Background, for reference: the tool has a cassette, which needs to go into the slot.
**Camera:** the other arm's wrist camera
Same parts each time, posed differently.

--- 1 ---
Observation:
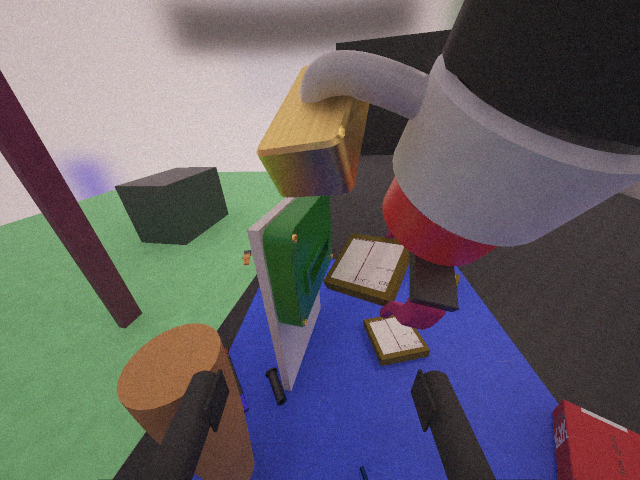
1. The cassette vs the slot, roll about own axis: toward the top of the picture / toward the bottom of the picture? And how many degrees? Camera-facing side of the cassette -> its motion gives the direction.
Down, 20°
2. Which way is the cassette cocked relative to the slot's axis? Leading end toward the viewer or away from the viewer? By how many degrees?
Away, 21°
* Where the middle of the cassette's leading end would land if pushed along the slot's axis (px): [321, 257]
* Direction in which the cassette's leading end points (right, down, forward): [-0.80, -0.14, 0.59]

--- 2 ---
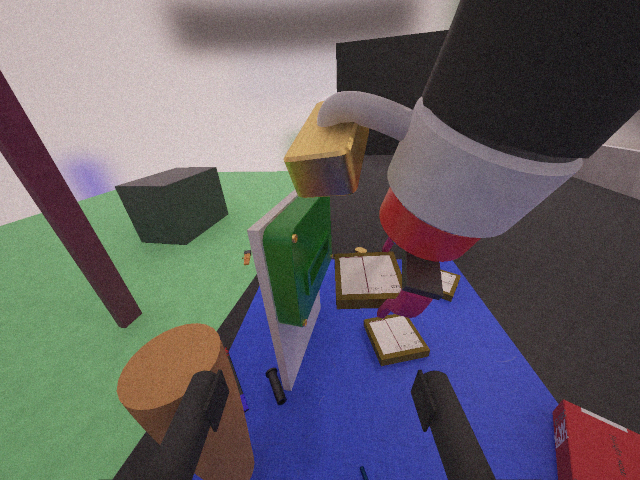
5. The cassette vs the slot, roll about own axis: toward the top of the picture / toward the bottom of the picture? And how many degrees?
Down, 7°
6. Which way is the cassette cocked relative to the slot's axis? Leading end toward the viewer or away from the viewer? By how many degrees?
Toward, 10°
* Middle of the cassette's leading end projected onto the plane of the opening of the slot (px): [318, 276]
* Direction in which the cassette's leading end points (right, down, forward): [-1.00, 0.04, 0.06]

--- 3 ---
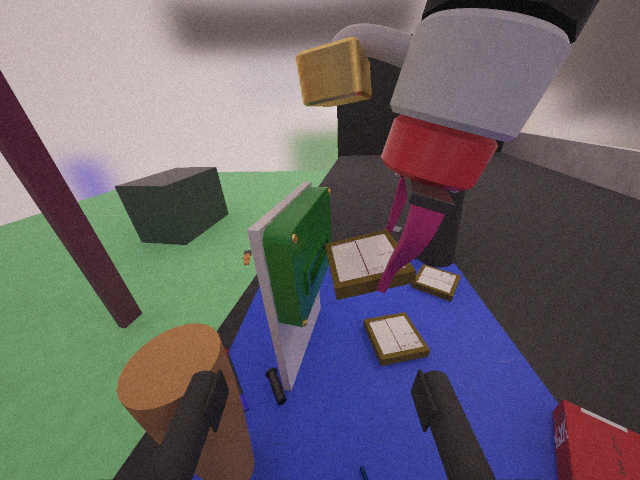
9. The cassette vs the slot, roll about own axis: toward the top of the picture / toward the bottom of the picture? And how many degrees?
Down, 5°
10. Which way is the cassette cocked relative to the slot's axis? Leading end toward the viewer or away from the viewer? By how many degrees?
Toward, 11°
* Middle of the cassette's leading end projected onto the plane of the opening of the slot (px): [312, 266]
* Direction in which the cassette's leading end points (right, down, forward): [-0.97, 0.23, 0.03]

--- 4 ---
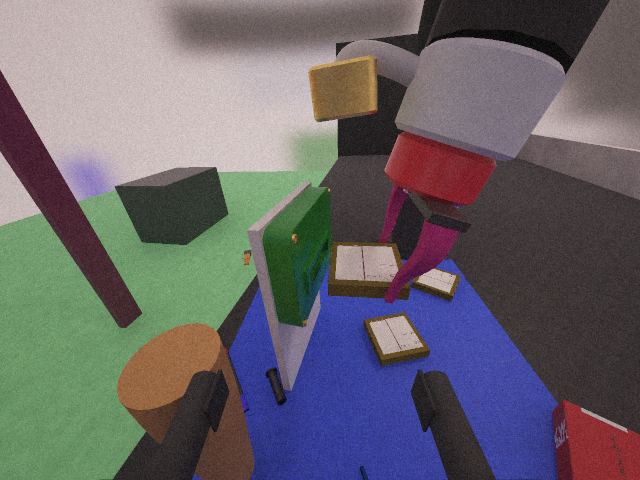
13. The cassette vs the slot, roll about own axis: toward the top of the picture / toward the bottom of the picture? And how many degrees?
Down, 2°
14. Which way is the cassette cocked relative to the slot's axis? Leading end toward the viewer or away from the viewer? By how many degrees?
Toward, 9°
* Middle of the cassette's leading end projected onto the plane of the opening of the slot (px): [314, 263]
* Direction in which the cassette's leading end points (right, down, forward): [-0.99, -0.03, 0.10]

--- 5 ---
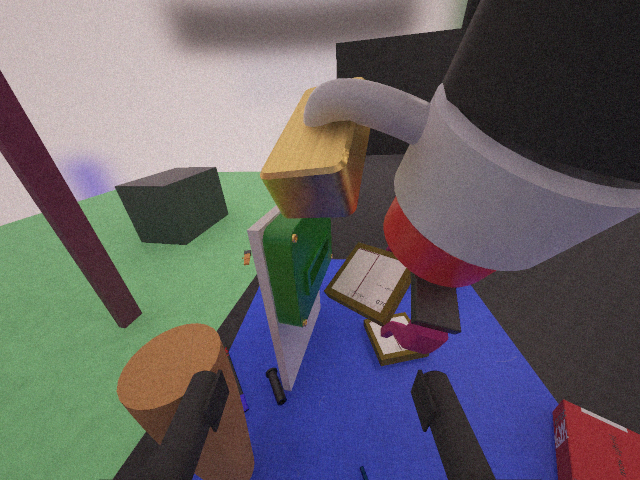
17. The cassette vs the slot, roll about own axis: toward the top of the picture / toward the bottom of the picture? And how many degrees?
Down, 25°
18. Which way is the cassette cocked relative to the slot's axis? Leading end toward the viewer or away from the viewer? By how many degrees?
Away, 26°
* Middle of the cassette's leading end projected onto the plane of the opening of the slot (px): [321, 266]
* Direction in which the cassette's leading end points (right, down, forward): [-0.71, -0.24, 0.66]
